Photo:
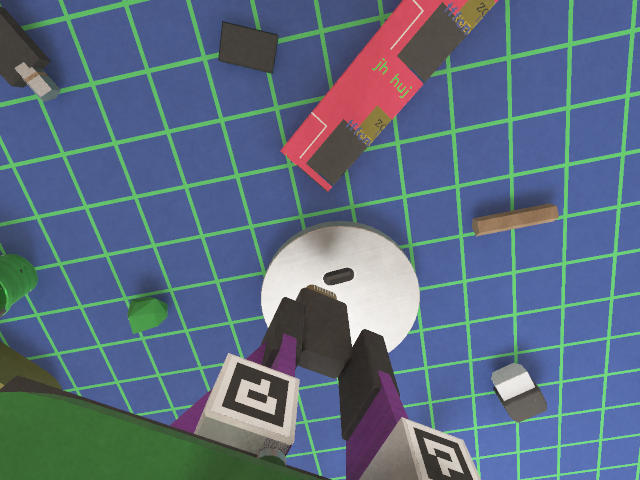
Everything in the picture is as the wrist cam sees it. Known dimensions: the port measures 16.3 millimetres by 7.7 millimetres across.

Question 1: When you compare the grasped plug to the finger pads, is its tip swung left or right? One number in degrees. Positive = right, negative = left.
-1
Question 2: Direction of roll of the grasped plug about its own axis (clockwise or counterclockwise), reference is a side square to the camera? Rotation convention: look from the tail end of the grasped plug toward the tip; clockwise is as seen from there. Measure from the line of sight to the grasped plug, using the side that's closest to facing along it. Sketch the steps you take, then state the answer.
Across its tip, its midline runs from (305, 288) to (335, 300)
Square to the camera, that would run from (304, 294) to (337, 294)
So it's rolled about 24° clockwise
Answer: Clockwise
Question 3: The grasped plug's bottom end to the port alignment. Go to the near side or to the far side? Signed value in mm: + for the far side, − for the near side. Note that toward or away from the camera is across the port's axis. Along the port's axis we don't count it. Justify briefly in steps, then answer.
Tip at (320, 294), port at (338, 276)
Gap along the axis ≈ 18.1 mm
Pushed straight in, it lands at (320, 277)
Its miss has a component of 0.1 px to the far side
Scale that way ≈ 1.79 px/mm
Offset = 0.1 / 1.79 = 0.1 mm
Answer: -0.1
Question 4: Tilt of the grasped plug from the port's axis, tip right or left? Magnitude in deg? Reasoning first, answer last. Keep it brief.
Tip at (320, 294)
30 mm back along its center line: (320, 334)
If it were straight, that would be at (320, 331)
The difference has a component of 0.0 px left
At about 2.64 px/mm, that's 0.0 / 2.64 = 0.0 mm
Its tail end leans asin(0.0 / 30) = 0° that way
Answer: 0°
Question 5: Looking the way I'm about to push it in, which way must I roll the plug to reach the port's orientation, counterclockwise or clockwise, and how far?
Counterclockwise, 40°.
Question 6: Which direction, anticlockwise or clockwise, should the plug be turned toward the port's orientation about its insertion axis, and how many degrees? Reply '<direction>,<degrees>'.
anticlockwise,40
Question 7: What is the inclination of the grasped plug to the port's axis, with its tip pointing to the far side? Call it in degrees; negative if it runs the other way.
-3
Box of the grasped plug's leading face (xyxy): [304, 284, 336, 304]
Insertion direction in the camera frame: [0.00, -0.32, 0.95]
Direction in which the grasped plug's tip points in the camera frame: [0.00, -0.36, 0.93]
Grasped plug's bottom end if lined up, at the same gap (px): (340, 293)
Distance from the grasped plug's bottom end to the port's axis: 9.1 mm
